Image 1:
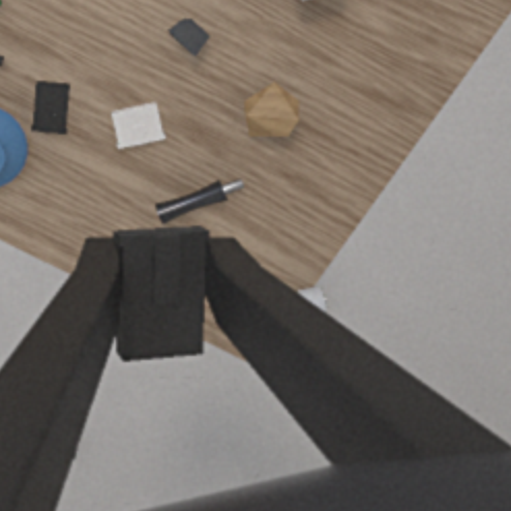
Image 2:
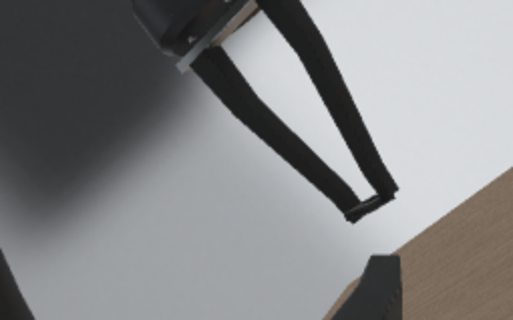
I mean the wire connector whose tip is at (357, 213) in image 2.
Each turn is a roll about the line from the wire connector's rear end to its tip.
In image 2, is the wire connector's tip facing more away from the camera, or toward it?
Toward
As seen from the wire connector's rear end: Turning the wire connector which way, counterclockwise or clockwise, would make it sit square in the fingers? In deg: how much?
14 deg clockwise
